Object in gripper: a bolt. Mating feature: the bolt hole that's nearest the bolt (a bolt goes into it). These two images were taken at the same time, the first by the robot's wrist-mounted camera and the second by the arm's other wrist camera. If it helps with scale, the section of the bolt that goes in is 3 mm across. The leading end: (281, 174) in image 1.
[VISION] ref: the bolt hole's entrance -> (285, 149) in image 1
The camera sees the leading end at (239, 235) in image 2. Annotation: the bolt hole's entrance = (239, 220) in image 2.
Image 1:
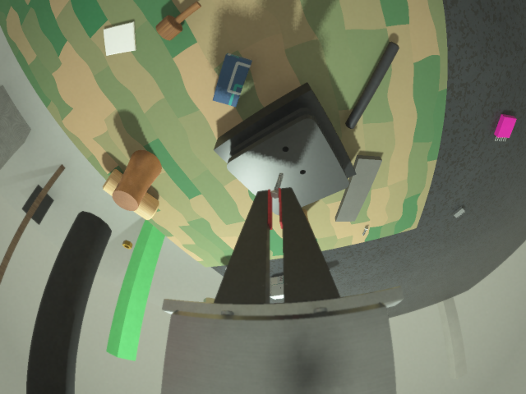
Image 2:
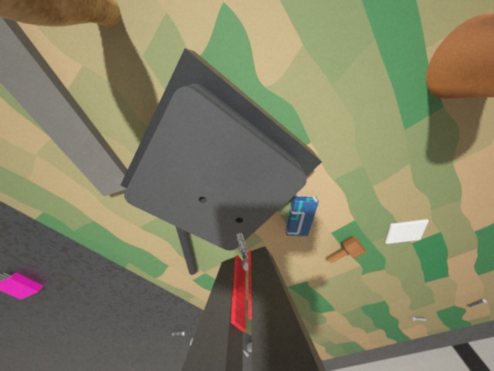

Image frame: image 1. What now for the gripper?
Tilt the bolt's back end 14 deg right, pivoting on its leading end. Move the bolt 3.6 mm right and 6.0 mm toward the camera. Then push it straight in.

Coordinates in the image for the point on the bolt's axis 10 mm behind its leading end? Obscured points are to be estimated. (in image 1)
(277, 185)

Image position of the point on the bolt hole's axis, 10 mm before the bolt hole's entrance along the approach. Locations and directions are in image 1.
(286, 158)

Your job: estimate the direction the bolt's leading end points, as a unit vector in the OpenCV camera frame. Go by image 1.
[0.27, -0.73, 0.63]

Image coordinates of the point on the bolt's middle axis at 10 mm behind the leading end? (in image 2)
(244, 251)

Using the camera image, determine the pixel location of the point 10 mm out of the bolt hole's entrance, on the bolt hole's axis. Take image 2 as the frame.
(238, 233)

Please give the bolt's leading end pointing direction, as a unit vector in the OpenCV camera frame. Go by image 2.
[-0.23, -0.43, 0.87]

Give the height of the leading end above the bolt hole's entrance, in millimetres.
17.6

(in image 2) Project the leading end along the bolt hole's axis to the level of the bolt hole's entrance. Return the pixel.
(240, 210)

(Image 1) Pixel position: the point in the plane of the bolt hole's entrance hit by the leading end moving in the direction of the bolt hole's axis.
(280, 157)
